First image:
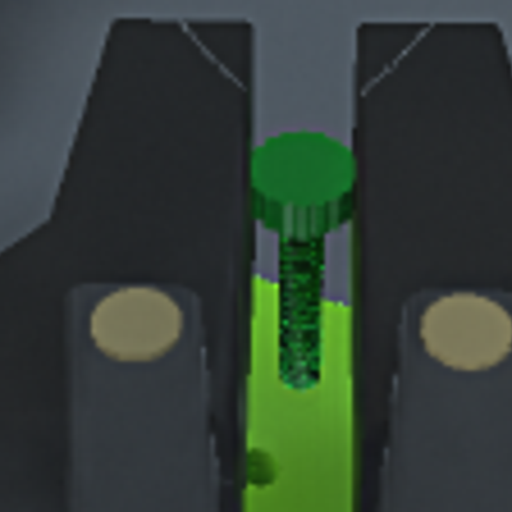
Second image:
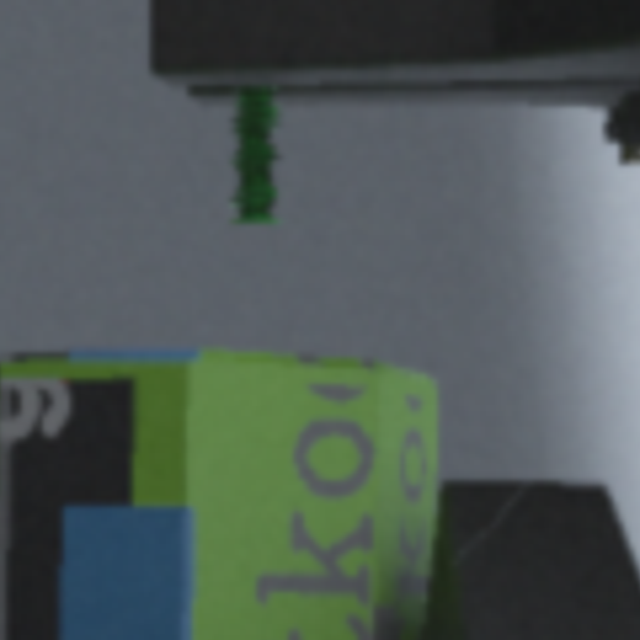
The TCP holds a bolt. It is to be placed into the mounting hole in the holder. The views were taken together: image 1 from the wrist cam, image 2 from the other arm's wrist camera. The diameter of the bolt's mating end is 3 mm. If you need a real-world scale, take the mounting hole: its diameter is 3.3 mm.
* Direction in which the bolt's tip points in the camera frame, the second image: [0.00, 0.99, 0.12]
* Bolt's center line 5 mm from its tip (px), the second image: [255, 136]

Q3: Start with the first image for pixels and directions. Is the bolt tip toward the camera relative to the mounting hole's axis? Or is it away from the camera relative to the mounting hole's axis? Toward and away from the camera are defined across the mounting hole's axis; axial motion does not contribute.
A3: Away

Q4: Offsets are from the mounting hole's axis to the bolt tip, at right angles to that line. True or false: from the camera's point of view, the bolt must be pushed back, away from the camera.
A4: False
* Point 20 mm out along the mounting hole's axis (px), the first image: [296, 280]
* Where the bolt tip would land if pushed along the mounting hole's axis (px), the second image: [251, 373]
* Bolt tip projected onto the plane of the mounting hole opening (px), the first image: [283, 451]
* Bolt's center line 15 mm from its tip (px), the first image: [302, 223]
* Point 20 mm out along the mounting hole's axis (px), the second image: [286, 21]
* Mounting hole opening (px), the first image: [257, 467]
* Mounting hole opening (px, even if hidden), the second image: [277, 370]

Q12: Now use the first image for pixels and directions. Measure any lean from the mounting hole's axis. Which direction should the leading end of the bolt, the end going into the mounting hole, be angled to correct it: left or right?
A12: left

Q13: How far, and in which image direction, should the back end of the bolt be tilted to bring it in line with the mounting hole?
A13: 8° to the right
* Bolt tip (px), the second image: [255, 224]
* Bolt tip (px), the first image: [300, 375]

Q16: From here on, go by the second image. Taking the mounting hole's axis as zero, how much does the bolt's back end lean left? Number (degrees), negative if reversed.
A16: 1
